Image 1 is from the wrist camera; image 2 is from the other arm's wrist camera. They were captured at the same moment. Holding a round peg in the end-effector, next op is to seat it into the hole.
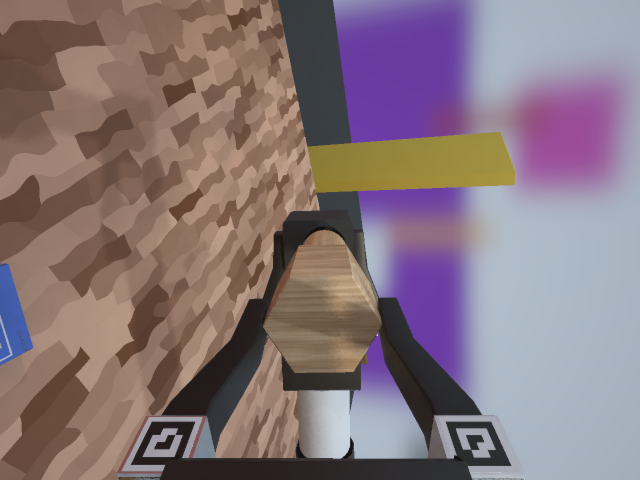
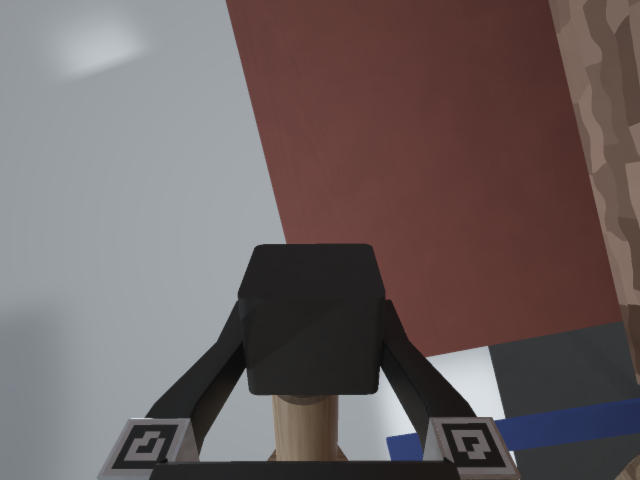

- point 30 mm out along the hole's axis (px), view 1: (323,258)
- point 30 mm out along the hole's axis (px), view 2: (306,404)
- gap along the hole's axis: 10.9 mm
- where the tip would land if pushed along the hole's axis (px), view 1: (324,247)
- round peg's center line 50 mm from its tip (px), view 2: (306,450)
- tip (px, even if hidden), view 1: (324,251)
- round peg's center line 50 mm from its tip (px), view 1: (323,274)
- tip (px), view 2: (304,374)
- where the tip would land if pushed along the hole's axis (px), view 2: (304,354)
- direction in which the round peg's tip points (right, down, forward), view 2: [0.00, -0.91, -0.41]
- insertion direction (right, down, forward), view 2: [-0.01, -0.91, -0.42]
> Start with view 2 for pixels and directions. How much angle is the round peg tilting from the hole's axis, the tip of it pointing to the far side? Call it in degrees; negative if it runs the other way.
0
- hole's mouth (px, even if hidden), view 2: (304,354)
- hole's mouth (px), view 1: (324,247)
